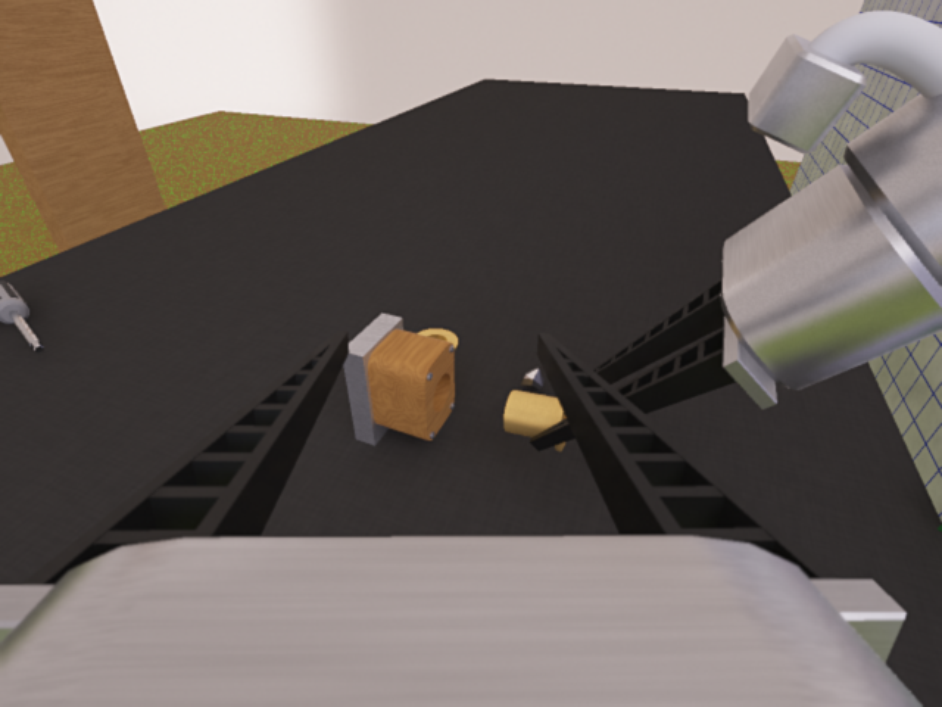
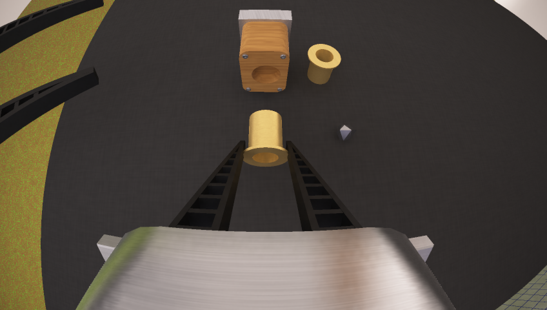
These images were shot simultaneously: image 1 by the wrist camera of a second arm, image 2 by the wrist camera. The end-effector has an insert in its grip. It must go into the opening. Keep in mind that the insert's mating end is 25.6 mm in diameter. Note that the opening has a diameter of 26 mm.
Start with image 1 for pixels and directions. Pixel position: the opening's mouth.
(442, 392)
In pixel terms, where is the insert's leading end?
(510, 410)
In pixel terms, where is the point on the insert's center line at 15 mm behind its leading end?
(535, 415)
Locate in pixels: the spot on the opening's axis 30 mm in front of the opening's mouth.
(486, 405)
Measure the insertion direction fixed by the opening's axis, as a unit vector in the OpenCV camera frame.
[-0.92, -0.24, 0.32]
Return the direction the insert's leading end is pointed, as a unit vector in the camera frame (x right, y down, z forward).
[-0.91, -0.16, 0.37]
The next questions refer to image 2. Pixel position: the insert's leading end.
(265, 119)
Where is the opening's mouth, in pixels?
(266, 74)
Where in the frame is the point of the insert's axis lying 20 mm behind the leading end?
(265, 141)
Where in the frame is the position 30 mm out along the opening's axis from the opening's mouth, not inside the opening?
(265, 103)
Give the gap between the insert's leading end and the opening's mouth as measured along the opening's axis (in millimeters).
46.0
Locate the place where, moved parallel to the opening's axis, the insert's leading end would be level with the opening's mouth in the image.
(266, 74)
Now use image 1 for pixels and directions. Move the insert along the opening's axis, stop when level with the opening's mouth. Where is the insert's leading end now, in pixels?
(442, 391)
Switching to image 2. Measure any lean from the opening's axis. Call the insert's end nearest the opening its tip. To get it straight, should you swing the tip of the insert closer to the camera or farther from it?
closer
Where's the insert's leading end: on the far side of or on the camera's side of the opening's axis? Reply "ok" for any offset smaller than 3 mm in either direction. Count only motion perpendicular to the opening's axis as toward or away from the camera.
ok
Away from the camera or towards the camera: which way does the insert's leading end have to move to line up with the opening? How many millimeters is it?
1.4 mm away
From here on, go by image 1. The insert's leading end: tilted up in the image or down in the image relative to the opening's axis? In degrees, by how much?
4° down
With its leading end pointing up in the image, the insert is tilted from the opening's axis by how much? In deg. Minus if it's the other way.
-4
